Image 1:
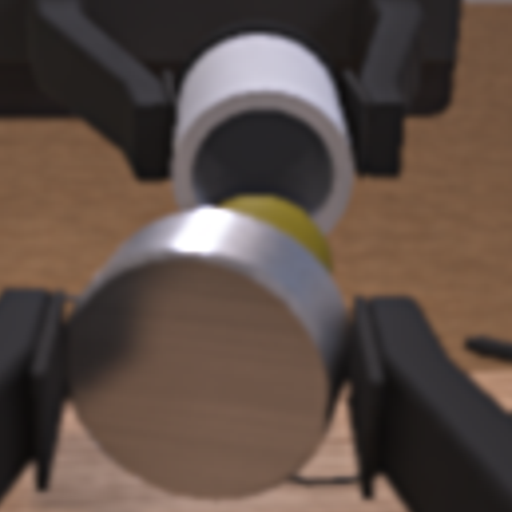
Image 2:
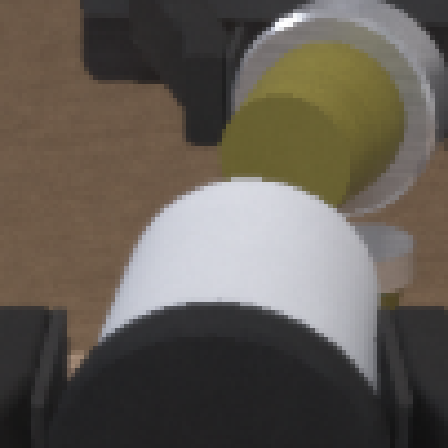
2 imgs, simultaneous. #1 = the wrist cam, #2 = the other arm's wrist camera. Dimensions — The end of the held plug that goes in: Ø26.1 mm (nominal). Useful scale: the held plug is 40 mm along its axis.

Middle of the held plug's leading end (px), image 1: (262, 262)
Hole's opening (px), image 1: (262, 176)
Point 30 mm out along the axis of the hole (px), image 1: (267, 236)
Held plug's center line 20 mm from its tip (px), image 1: (231, 316)
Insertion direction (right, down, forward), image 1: [0.02, -0.40, 0.92]
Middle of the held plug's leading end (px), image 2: (284, 161)
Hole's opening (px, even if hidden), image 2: (251, 300)
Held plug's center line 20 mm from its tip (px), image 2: (320, 126)
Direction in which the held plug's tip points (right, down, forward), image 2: [-0.33, 0.35, -0.87]
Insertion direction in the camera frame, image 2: [-0.10, 0.38, -0.92]
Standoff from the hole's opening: 47.6 mm
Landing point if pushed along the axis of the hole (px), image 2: (262, 280)
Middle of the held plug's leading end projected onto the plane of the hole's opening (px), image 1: (255, 162)
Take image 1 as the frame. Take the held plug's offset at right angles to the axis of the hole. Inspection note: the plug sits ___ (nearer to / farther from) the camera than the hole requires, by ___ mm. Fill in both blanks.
Nearer to, 2.9 mm
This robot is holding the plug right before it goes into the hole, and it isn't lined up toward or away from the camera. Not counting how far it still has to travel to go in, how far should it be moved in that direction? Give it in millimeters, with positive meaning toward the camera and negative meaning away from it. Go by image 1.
-2.9 mm
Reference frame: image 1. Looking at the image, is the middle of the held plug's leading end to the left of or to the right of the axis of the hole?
Left
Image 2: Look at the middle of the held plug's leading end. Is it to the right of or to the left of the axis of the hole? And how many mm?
Right, 0.9 mm
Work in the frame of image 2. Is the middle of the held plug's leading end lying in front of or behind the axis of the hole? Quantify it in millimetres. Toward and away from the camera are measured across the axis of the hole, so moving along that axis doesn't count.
In front, 3.0 mm
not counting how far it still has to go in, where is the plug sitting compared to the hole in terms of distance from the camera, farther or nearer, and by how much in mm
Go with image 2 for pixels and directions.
nearer, 3.0 mm
